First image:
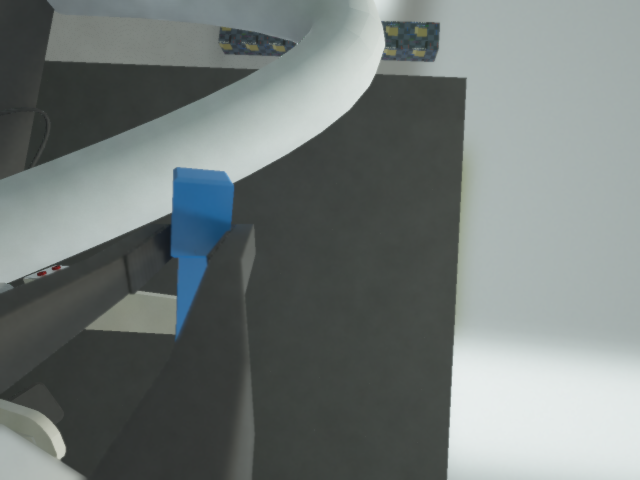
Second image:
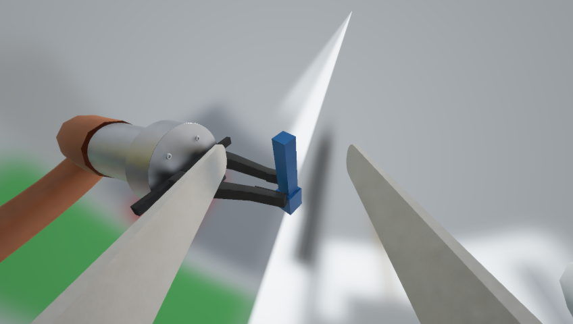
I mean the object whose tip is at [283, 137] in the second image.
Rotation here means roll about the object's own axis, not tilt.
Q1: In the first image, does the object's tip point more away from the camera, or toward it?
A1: away

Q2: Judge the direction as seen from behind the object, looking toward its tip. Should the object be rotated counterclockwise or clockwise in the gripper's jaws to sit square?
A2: clockwise
